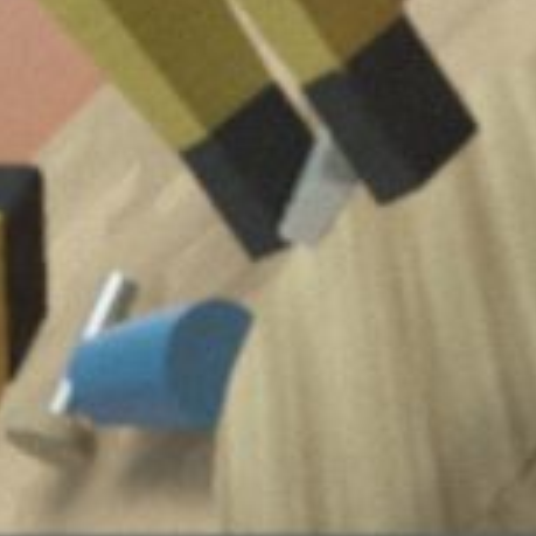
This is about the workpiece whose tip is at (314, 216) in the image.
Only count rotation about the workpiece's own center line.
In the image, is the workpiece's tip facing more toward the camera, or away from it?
toward
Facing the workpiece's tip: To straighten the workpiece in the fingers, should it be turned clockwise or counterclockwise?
clockwise
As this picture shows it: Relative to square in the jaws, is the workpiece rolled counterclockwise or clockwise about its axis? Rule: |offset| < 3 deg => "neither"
counterclockwise
